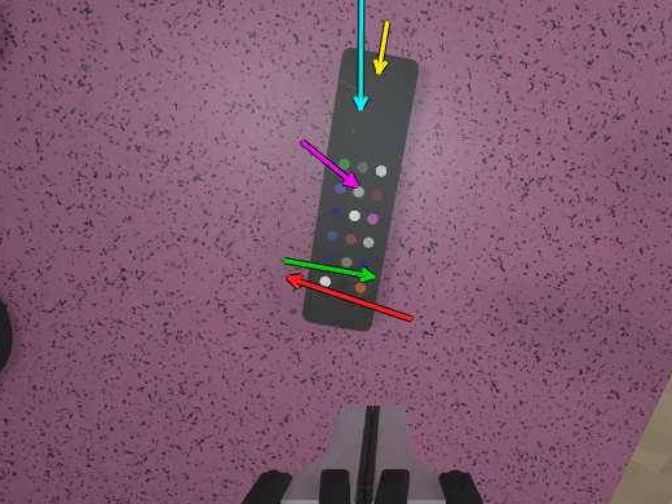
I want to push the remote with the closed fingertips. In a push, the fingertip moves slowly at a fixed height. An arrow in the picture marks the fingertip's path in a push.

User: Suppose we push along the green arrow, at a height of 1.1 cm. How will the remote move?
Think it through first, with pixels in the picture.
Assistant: The push goes from (285, 260) to (372, 276).
In the picture, it goes mostly right.
The center of mass is at (359, 195).
The push's line passes below the center of mass.
Pushing right, below the center of mass, turns it counterclockwise.
Answer: It slides, and turns counterclockwise by about 30° (seen from above).
